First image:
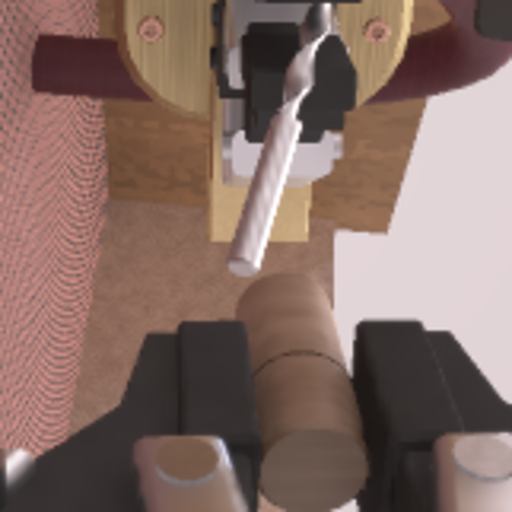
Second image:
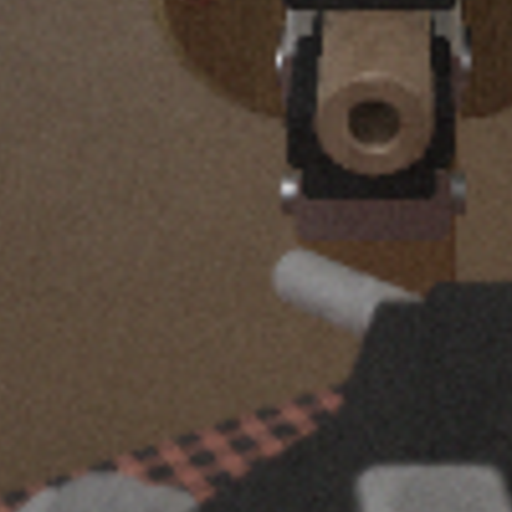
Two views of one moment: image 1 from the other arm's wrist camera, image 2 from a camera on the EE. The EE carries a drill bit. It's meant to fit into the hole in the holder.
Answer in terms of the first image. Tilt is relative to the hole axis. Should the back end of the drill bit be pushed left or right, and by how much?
Left, 23°

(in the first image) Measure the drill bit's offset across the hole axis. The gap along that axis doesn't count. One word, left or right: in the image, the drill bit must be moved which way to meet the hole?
right

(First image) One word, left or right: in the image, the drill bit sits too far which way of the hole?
left

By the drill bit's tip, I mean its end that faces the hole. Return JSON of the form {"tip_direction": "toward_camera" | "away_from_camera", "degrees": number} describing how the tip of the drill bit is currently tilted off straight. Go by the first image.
{"tip_direction": "away_from_camera", "degrees": 27}

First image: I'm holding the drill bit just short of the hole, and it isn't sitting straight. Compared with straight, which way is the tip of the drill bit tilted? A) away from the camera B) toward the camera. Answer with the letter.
A

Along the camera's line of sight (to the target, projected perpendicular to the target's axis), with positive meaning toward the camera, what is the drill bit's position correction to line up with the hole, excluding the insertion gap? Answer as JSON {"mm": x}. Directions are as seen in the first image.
{"mm": 5}

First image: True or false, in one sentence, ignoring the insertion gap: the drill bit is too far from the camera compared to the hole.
True, it is too far from the camera.

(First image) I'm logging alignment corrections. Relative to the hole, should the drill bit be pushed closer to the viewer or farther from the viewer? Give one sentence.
It should be pushed closer to the viewer.
